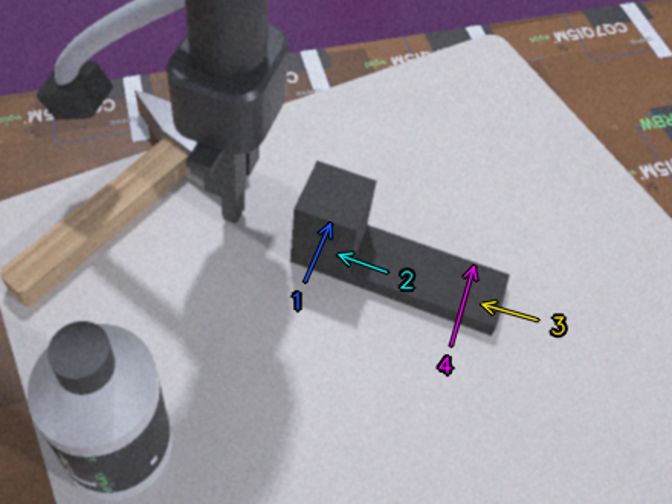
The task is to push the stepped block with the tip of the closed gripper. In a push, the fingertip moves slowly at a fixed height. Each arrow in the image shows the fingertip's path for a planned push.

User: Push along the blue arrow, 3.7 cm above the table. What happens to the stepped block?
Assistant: It slides, and turns clockwise by about 15° (seen from above).
